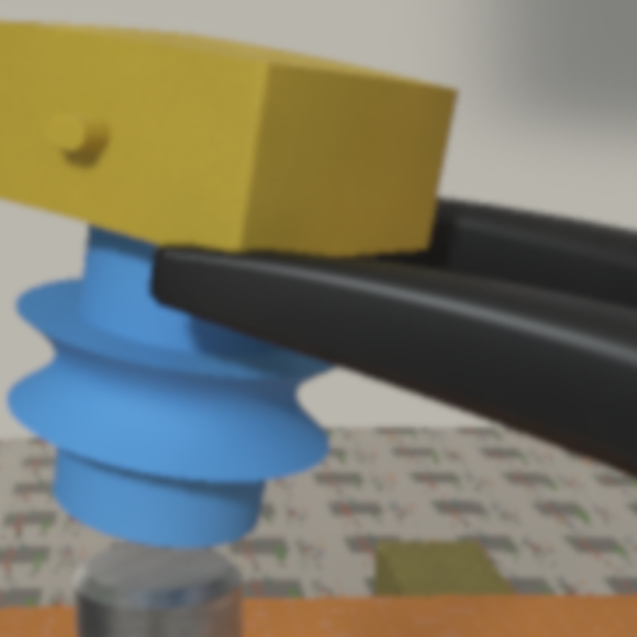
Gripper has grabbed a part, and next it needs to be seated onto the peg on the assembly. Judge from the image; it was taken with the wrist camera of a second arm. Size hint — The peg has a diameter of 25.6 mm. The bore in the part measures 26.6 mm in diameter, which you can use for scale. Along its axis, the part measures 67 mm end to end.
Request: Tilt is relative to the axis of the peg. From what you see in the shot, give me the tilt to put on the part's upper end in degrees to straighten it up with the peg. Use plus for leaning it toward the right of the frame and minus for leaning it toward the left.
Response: -10°
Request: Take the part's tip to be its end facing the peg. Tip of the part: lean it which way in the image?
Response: Right
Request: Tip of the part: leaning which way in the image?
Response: Left
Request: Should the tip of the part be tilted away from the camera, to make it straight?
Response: No
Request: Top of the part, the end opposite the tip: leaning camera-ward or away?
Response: Camera-ward
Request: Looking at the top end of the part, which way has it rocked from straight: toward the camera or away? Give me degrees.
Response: Toward the camera, 7°
